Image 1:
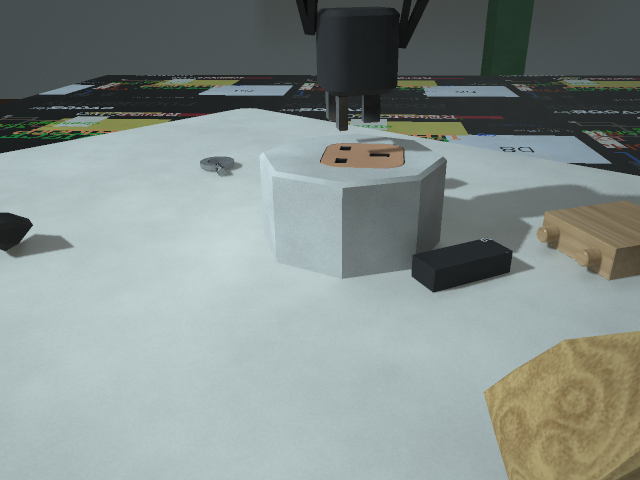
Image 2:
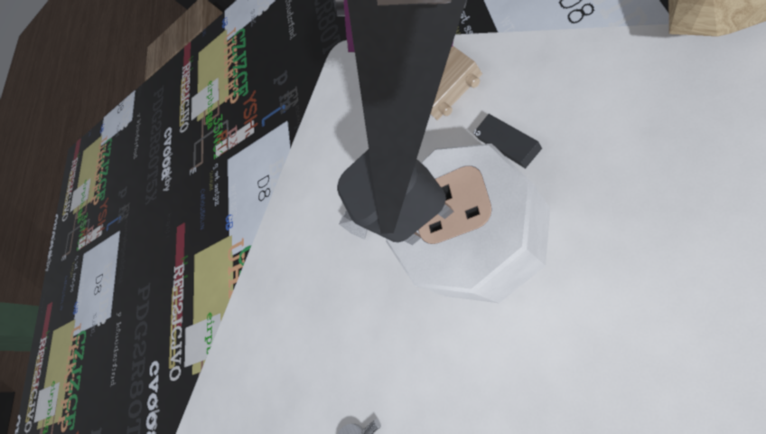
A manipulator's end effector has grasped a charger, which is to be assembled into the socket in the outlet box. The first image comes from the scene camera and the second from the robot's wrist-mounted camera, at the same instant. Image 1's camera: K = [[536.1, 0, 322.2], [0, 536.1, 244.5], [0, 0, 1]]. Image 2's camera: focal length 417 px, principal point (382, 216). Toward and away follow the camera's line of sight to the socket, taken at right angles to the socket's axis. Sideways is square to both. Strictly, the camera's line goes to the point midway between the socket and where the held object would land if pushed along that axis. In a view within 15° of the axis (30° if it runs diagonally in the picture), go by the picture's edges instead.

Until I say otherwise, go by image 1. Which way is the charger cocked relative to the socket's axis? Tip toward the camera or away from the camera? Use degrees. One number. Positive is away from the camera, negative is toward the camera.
1
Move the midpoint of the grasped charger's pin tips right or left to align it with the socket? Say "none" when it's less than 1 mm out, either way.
right
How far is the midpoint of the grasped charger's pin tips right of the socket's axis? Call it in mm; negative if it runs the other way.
-4.0
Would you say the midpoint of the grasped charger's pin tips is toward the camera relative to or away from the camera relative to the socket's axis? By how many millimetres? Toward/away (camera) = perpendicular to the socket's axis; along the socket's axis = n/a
away, 11.8 mm
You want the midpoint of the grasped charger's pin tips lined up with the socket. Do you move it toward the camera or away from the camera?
toward
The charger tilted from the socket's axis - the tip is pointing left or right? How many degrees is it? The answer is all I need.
right, 1°
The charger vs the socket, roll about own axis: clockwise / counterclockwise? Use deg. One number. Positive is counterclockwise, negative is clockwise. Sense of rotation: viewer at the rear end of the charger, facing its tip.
19
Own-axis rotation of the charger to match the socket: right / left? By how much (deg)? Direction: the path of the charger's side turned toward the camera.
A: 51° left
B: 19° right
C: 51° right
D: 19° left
D
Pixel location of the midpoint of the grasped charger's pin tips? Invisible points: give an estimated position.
(355, 123)
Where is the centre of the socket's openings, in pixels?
(363, 154)
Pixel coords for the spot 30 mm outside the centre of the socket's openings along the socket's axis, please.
(365, 88)
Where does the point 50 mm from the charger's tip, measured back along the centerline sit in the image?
(356, 9)
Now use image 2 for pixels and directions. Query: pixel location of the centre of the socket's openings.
(449, 204)
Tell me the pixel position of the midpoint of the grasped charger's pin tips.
(422, 213)
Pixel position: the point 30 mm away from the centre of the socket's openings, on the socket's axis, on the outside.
(424, 185)
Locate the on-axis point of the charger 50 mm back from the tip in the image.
(372, 179)
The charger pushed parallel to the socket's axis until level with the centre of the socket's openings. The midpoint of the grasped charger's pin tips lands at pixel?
(432, 219)
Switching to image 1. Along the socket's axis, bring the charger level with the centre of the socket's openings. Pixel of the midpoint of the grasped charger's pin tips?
(355, 148)
